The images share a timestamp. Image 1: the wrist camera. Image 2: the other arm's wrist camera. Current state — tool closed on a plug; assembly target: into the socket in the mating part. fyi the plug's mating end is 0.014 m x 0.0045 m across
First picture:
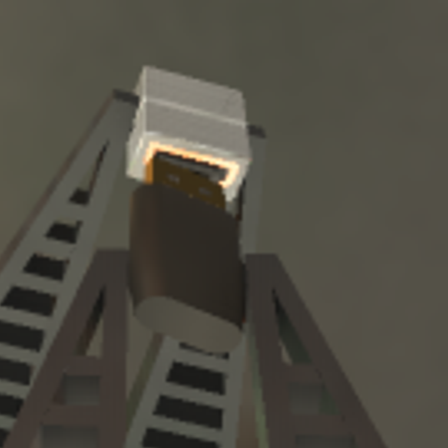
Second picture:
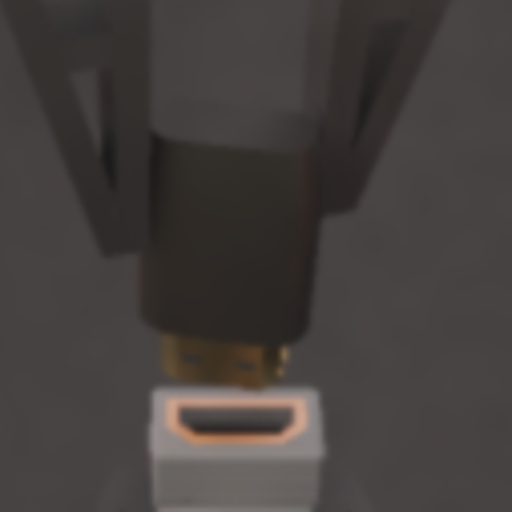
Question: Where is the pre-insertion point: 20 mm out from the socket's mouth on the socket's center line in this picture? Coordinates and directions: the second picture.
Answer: (244, 298)
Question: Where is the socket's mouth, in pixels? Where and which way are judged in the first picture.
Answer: (189, 168)
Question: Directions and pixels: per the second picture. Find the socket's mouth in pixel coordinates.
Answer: (236, 420)
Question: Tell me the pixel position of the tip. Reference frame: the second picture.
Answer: (220, 374)
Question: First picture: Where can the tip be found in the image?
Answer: (182, 178)
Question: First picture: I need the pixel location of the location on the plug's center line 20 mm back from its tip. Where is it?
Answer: (185, 255)
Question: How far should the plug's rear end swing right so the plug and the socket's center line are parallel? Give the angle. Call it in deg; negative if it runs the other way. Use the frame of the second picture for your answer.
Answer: 0.0
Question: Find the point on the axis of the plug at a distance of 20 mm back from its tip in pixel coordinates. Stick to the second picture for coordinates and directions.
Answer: (226, 244)
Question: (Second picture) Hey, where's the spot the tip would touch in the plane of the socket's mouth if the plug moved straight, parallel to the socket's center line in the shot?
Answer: (218, 409)
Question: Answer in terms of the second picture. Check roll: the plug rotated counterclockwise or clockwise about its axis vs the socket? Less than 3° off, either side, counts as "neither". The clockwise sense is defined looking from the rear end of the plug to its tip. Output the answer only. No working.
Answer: clockwise
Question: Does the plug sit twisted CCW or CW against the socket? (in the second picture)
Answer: It sits twisted 10.8° CW.
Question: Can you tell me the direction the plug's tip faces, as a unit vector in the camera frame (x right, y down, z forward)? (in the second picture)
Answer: [0.00, 0.70, 0.71]
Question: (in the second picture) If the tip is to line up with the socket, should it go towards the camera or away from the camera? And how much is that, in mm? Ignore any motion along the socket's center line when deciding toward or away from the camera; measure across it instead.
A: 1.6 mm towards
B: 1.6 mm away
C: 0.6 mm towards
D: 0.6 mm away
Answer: A
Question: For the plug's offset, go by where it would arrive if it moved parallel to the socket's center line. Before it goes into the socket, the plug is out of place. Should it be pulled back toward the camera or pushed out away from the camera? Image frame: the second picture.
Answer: Pulled back
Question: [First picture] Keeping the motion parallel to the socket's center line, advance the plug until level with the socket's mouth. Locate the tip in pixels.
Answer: (181, 158)
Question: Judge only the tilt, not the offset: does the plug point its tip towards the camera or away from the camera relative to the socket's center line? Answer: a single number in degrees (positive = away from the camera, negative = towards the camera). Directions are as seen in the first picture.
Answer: 0.0
